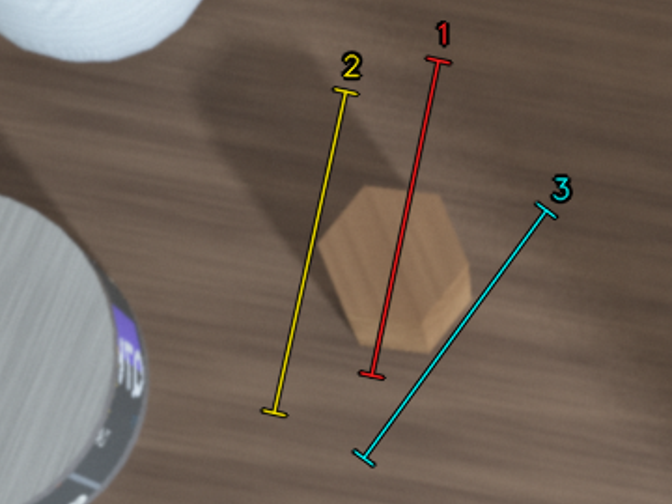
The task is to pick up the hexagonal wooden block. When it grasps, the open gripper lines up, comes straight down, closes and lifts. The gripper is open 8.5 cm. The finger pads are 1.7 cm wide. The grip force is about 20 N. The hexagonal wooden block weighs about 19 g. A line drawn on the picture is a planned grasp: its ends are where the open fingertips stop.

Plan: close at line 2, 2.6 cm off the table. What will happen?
It slips out as the fingers close.
